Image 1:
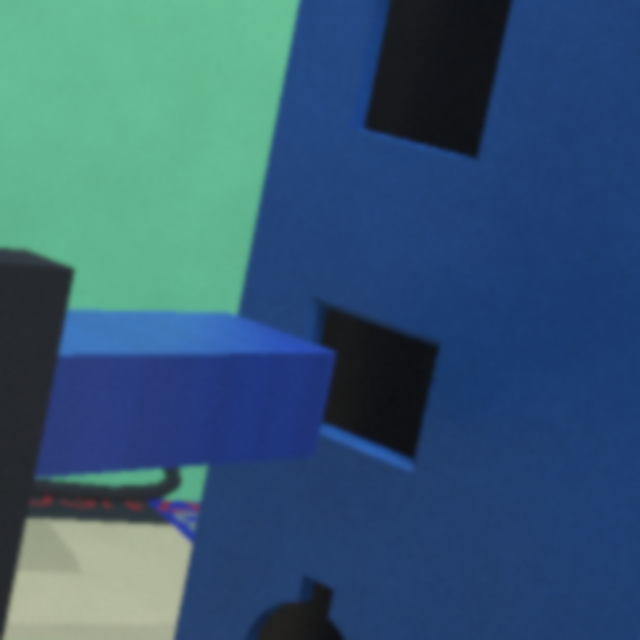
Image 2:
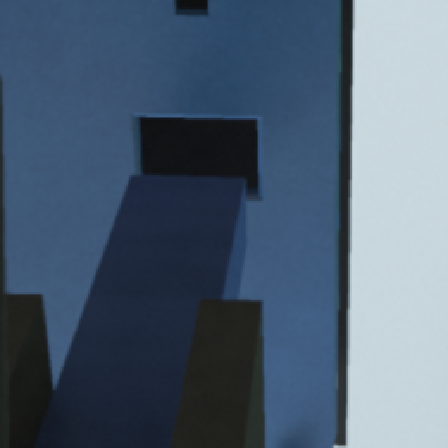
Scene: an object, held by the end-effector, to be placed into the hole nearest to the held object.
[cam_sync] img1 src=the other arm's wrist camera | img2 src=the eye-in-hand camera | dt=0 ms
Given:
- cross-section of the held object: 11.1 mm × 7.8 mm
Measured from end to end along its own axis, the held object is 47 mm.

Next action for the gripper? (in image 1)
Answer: It's lined up and straight, so push it straight in.
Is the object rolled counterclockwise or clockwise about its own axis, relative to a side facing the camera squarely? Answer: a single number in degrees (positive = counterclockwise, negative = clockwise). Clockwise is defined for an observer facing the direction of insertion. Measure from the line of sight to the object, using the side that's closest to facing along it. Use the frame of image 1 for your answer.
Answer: -18
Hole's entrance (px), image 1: (361, 382)
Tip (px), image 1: (270, 383)
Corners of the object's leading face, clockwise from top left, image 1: (228, 312), (336, 352), (314, 456), (209, 411)
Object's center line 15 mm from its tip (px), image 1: (115, 387)
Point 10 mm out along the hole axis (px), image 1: (271, 384)
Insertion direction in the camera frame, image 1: [0.63, -0.01, 0.77]
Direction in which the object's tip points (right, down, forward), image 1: [0.63, -0.02, 0.78]
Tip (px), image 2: (189, 210)
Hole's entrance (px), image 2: (198, 158)
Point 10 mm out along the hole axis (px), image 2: (184, 212)
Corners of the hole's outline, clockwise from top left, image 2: (135, 118), (257, 120), (258, 197), (141, 194)
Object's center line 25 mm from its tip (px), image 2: (143, 391)
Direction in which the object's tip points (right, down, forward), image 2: [0.05, -0.39, 0.92]
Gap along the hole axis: 9.7 mm
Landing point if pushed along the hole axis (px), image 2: (202, 158)
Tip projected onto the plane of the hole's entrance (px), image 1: (357, 381)
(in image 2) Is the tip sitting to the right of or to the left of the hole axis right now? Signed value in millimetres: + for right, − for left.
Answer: +0.4
